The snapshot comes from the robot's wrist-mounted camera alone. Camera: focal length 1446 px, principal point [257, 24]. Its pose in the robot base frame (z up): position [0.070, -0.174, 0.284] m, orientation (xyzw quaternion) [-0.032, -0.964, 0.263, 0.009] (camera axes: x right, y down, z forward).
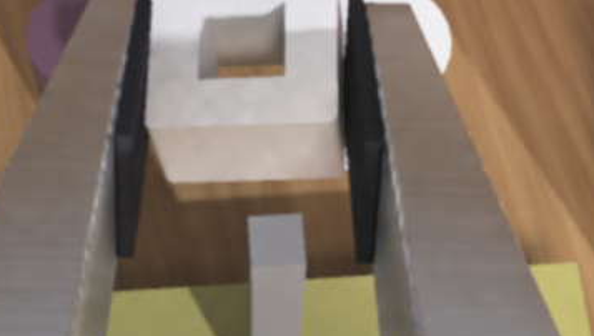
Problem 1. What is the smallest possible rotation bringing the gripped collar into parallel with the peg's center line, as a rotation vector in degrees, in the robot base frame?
[0, -6, 0]
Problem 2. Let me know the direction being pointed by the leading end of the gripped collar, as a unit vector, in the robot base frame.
[-0.11, 0.00, -0.99]
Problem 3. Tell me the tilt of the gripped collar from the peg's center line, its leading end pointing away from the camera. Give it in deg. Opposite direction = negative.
0.3
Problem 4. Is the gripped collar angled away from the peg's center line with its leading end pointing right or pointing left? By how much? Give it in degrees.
Right, 6.4 degrees
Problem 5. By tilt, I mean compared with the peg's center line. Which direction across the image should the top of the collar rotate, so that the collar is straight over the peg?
Right
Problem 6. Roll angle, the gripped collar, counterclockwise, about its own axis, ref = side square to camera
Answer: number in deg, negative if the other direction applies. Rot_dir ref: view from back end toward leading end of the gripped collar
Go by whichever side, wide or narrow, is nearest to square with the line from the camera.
-13.2
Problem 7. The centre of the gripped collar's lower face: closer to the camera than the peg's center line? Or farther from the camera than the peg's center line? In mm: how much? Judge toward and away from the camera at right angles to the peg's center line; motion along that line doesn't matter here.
Closer, 2.7 mm
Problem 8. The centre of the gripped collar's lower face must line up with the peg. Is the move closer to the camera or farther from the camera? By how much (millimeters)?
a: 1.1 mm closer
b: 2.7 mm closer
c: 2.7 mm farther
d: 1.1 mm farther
c
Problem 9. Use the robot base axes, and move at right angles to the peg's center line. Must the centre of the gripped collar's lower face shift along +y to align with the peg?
No
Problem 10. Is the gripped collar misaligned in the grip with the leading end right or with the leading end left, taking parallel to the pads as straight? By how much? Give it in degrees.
Right, 7.6 degrees
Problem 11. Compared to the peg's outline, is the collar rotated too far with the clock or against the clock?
with
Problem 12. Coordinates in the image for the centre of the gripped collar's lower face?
[257, 101]
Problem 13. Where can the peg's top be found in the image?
[276, 240]
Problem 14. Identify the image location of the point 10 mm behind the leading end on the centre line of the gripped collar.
[244, 49]
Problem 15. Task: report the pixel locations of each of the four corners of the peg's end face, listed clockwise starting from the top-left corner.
[248, 216], [301, 213], [306, 264], [251, 267]
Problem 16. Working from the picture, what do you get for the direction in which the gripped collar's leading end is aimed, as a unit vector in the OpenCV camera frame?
[0.11, 0.50, 0.86]
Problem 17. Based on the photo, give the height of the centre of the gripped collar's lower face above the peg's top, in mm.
41.2 mm
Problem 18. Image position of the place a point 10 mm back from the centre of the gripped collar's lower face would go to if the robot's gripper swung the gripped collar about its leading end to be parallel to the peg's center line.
[257, 48]
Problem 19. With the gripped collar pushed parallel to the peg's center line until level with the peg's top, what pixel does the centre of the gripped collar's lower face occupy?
[257, 260]
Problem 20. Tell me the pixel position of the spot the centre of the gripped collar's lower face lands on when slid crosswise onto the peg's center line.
[282, 76]
